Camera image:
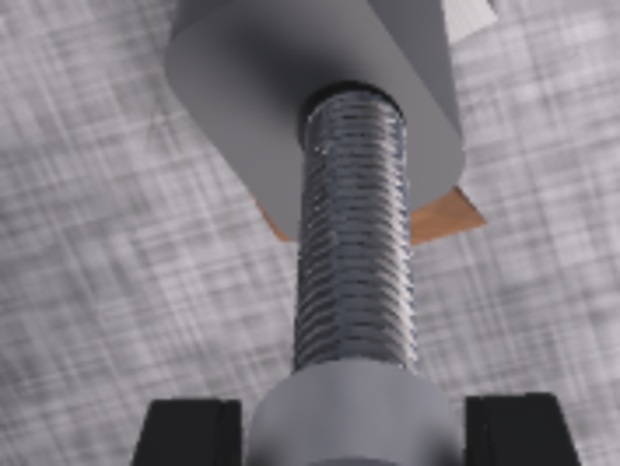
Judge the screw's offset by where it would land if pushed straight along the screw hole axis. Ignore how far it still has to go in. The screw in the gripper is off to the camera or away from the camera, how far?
To the camera, 1 mm.
